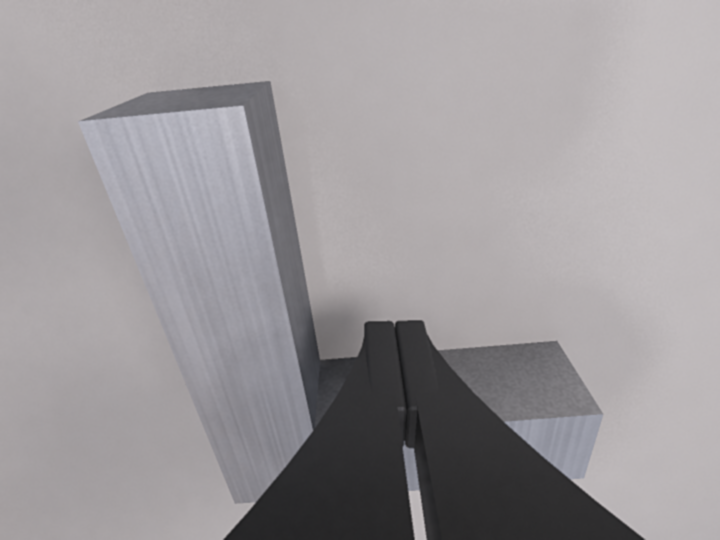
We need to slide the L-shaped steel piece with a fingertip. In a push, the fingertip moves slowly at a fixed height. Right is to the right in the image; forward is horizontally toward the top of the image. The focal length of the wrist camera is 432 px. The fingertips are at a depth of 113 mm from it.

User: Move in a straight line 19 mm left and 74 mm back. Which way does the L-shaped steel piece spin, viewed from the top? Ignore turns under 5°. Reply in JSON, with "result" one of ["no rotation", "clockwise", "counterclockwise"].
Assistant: {"result": "clockwise"}

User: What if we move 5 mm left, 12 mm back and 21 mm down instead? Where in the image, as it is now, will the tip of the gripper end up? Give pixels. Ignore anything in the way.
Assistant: (369, 323)

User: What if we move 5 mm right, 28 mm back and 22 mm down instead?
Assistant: (399, 360)

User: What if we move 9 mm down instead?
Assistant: (390, 317)
